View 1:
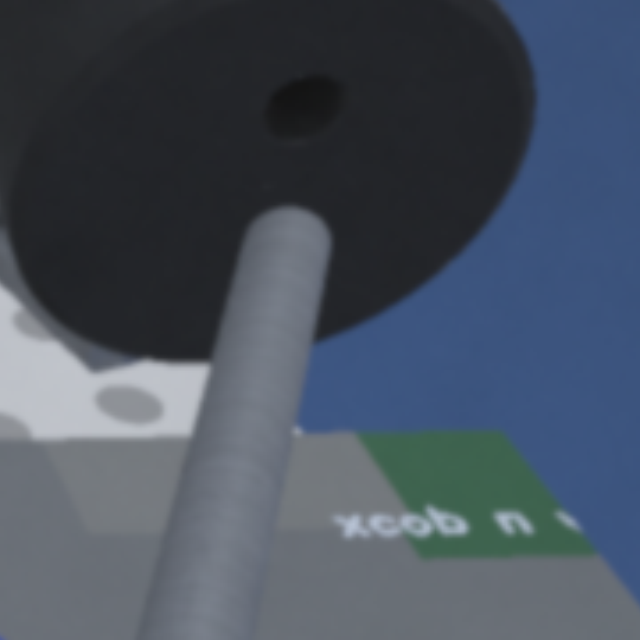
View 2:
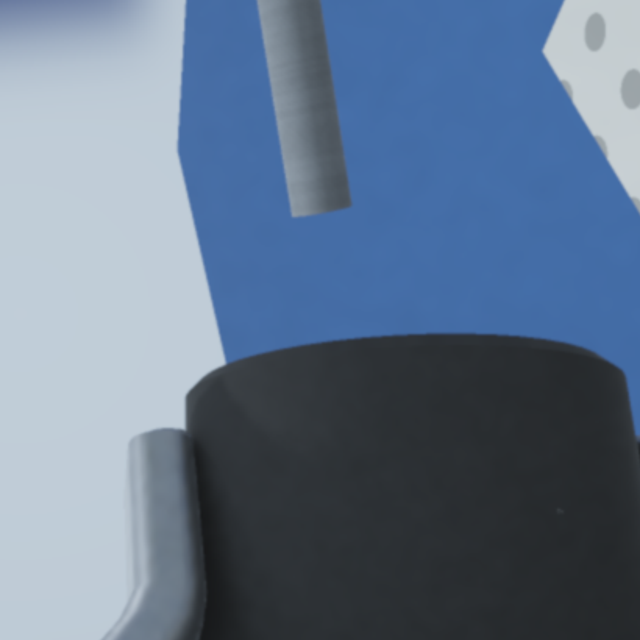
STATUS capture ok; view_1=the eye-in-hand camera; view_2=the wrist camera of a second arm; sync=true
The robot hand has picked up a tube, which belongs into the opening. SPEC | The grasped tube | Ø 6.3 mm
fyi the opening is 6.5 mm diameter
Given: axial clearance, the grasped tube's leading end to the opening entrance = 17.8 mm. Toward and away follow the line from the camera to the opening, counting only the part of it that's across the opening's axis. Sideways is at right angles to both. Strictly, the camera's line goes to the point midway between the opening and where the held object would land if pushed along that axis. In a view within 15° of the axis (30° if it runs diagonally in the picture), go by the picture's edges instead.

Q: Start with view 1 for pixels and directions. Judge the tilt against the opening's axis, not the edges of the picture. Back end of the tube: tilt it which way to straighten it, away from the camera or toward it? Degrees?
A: Away from the camera, 24°

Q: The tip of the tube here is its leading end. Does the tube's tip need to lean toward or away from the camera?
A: It needs to lean toward the camera.

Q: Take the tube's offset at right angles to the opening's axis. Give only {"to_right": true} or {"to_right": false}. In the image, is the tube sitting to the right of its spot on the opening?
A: {"to_right": false}

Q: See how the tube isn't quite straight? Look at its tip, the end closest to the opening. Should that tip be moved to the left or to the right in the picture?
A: Left
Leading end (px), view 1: (286, 245)
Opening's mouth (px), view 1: (304, 110)
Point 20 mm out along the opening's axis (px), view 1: (380, 258)
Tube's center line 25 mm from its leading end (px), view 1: (254, 384)
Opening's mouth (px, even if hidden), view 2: (313, 383)
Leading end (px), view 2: (321, 210)
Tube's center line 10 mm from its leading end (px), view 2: (307, 119)
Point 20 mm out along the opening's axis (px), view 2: (302, 215)
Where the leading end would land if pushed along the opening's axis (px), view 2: (333, 370)
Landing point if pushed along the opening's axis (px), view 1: (225, 115)

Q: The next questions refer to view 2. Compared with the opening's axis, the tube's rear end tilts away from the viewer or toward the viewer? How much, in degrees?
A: 27 degrees toward

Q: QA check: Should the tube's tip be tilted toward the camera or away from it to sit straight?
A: The tip should be tilted 27° toward the camera.
